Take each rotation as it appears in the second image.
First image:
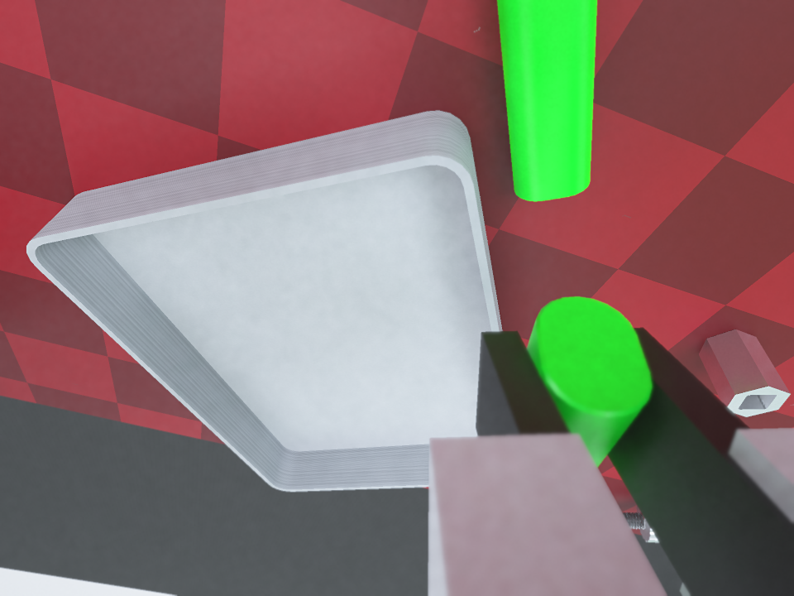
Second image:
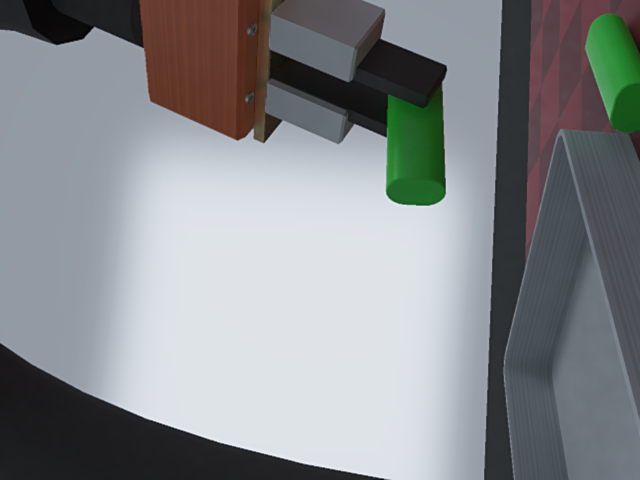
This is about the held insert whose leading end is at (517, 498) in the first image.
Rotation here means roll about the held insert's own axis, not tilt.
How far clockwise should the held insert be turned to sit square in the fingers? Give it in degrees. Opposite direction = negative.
6
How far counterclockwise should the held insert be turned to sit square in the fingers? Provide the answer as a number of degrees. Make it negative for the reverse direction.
-6
